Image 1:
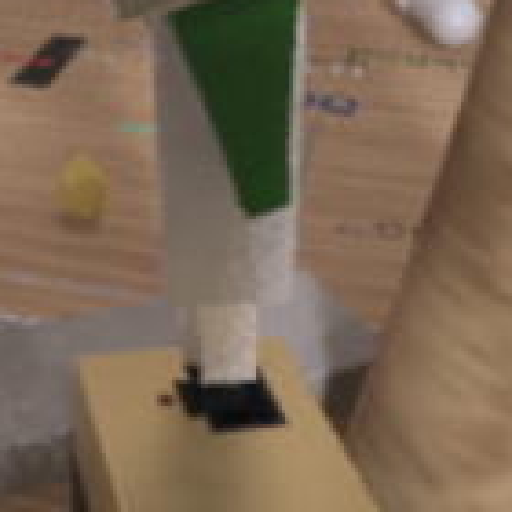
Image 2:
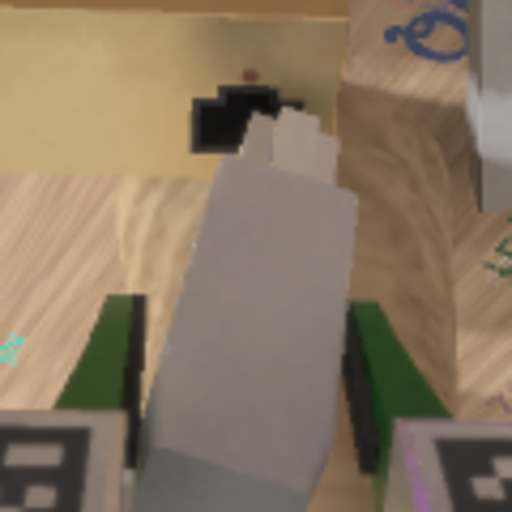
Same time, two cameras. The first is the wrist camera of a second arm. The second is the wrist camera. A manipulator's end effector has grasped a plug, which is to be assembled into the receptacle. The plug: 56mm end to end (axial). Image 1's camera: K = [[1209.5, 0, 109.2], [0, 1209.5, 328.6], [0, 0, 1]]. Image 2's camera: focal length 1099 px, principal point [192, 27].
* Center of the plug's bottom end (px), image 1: [225, 349]
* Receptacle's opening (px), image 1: [234, 394]
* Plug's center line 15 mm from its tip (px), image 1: [224, 260]
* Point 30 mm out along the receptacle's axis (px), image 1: [253, 173]
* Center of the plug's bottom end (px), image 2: [289, 144]
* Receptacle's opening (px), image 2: [246, 126]
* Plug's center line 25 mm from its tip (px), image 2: [263, 273]
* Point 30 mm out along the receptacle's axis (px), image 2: [253, 310]
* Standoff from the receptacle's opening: 2.9 mm
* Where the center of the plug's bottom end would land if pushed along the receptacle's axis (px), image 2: [288, 129]
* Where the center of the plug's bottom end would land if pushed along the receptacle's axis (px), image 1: [223, 368]

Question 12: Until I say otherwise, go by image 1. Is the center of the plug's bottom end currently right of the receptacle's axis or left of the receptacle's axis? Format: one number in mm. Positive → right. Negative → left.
-1.6

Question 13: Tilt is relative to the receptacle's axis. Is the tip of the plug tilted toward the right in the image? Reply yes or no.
yes

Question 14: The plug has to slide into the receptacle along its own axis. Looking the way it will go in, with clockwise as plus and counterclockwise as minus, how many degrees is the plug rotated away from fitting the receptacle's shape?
+11°

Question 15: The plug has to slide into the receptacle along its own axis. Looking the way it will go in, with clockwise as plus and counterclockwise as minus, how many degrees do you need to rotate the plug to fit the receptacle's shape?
-11°

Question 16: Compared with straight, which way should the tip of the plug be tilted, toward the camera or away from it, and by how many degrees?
Toward the camera, 12°

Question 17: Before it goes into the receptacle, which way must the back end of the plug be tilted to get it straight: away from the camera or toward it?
The back end must be tilted 12° away from the camera.

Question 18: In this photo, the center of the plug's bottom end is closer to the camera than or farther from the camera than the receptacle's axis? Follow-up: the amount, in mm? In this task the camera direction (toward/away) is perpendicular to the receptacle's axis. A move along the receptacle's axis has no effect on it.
5.3 mm farther

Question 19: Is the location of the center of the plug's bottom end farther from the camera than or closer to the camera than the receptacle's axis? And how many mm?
5.3 mm farther
